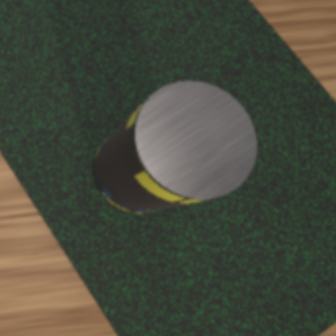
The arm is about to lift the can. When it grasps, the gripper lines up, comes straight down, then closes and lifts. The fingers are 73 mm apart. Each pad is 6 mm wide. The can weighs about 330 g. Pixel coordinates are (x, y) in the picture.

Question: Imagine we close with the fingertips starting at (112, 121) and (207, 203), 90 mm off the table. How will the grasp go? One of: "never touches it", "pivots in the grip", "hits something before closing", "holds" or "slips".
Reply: holds
